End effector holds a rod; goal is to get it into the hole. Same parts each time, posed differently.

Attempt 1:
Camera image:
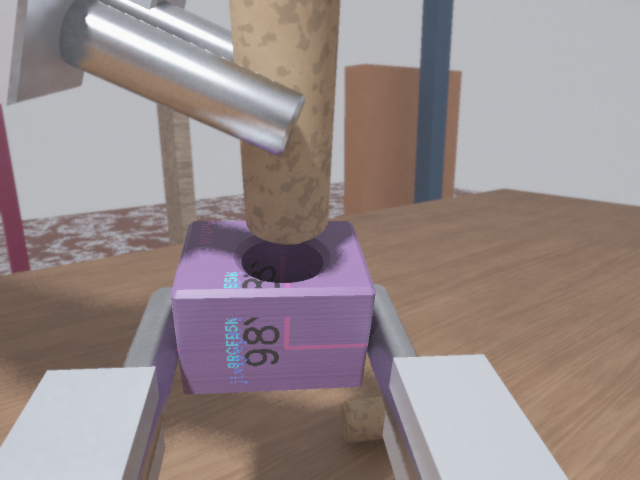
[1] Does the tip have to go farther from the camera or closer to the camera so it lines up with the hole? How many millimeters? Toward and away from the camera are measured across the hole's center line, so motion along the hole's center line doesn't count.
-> 4 mm closer
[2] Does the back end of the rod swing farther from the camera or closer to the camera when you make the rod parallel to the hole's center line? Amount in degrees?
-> 7° farther
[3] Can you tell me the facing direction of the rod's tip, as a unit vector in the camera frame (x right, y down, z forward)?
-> [-0.04, 0.79, 0.61]
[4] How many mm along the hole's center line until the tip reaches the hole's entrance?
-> 8 mm

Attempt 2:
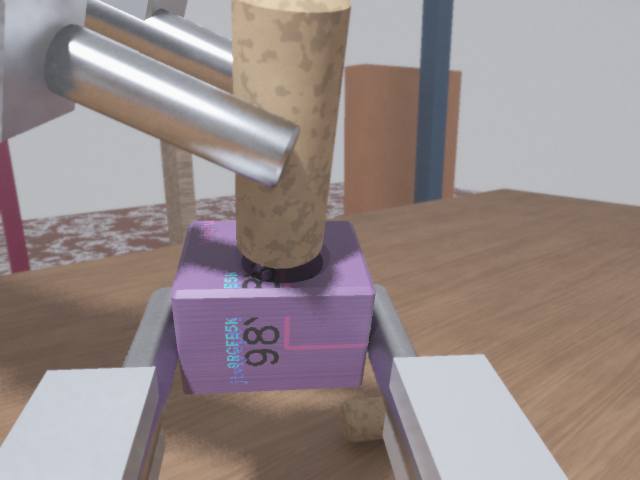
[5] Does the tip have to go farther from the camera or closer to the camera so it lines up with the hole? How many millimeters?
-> 4 mm farther
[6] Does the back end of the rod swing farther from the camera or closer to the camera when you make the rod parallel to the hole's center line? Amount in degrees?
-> 7° farther
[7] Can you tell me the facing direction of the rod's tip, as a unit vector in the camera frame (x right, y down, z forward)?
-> [-0.09, 0.79, 0.61]
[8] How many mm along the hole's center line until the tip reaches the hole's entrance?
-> 6 mm

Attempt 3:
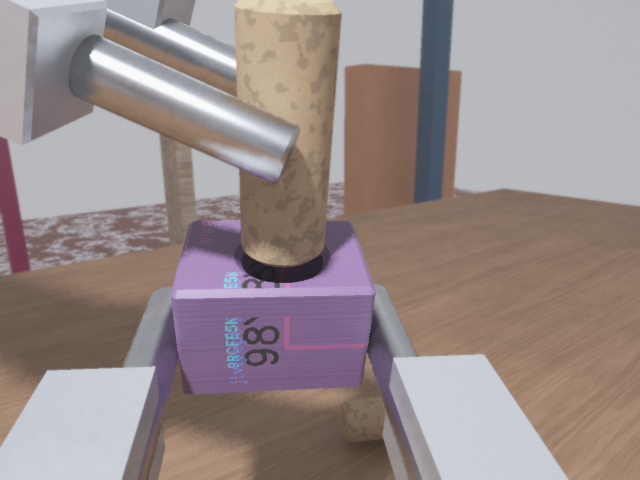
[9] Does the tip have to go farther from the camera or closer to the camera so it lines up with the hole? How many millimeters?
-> 0 mm
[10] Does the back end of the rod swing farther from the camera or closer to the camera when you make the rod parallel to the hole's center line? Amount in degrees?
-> 0°
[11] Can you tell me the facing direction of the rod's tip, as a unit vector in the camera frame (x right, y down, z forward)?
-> [-0.06, 0.86, 0.51]
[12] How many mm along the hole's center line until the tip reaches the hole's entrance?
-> 2 mm

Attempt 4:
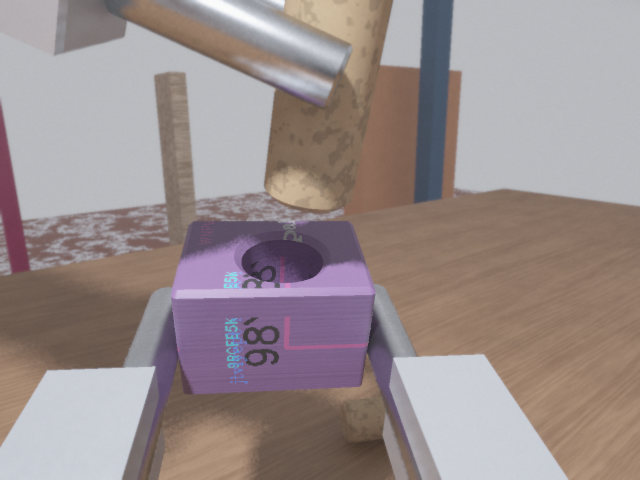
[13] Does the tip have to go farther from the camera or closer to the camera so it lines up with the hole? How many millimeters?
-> 2 mm farther
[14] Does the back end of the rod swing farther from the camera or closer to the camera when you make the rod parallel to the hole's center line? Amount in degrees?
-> 3° closer
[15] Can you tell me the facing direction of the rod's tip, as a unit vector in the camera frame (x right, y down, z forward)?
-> [-0.16, 0.87, 0.46]
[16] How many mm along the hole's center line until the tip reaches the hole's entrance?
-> 19 mm

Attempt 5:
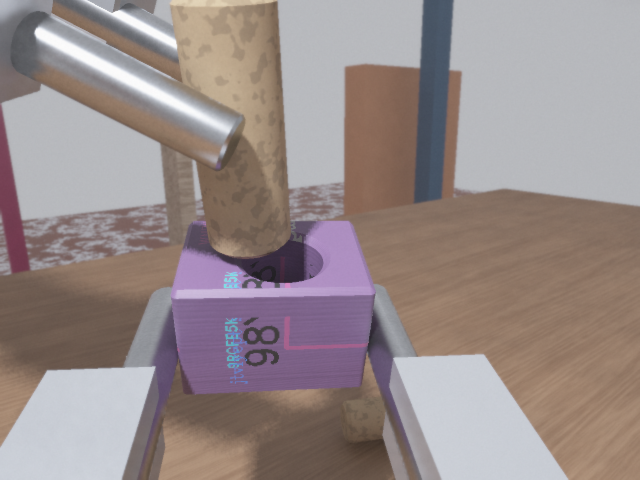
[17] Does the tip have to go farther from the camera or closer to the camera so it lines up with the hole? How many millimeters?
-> 3 mm closer
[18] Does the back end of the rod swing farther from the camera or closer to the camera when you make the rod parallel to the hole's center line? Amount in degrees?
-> 0°
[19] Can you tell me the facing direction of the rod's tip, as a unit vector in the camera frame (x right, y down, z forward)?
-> [0.02, 0.85, 0.52]
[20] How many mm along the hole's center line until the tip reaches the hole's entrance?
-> 3 mm

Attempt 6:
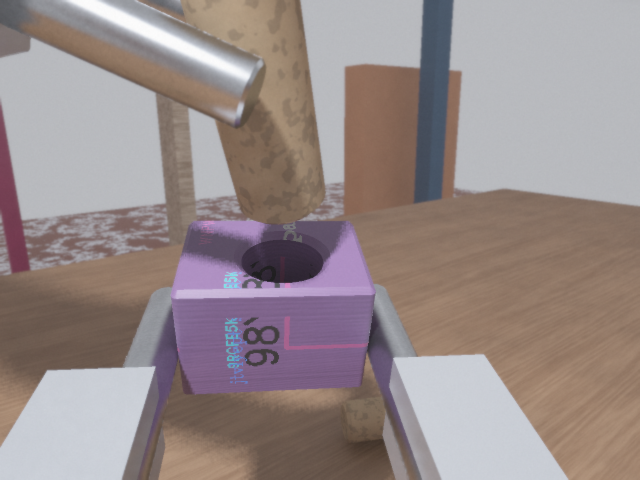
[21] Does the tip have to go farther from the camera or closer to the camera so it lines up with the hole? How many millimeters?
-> 0 mm
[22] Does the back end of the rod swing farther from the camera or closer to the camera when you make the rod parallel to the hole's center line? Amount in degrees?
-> 10° farther
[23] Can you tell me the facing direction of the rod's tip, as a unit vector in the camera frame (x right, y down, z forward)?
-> [0.12, 0.75, 0.65]
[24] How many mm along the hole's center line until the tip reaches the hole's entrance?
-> 17 mm

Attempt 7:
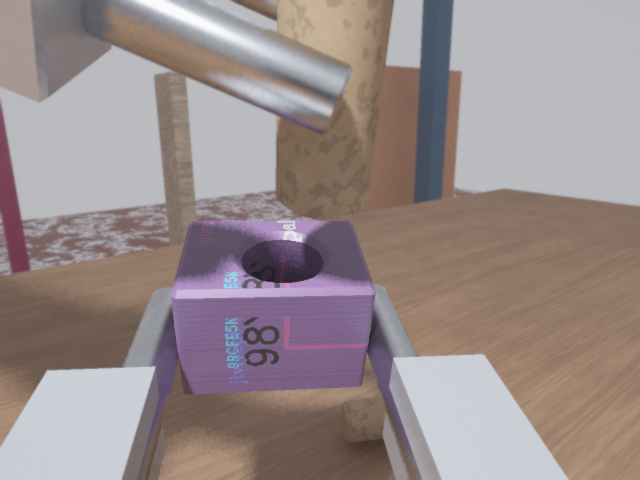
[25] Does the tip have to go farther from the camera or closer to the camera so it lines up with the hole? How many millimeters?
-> 6 mm farther
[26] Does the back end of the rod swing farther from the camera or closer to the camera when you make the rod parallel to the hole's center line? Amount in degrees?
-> 3° farther
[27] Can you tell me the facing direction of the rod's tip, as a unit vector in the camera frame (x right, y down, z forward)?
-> [-0.06, 0.83, 0.56]
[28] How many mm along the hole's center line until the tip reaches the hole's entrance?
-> 21 mm

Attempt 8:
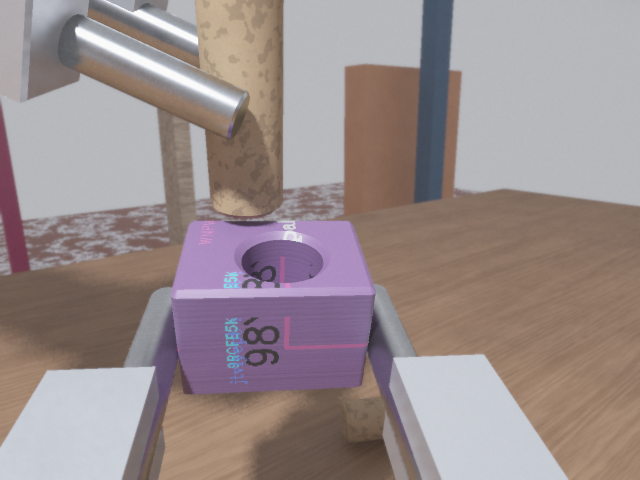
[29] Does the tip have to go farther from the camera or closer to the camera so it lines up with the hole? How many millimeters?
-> 26 mm closer
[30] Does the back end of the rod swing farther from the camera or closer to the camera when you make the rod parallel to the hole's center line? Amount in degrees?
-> 1° closer
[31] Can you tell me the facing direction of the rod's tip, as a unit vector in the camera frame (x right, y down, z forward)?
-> [-0.04, 0.87, 0.49]
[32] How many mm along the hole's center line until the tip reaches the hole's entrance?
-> 3 mm
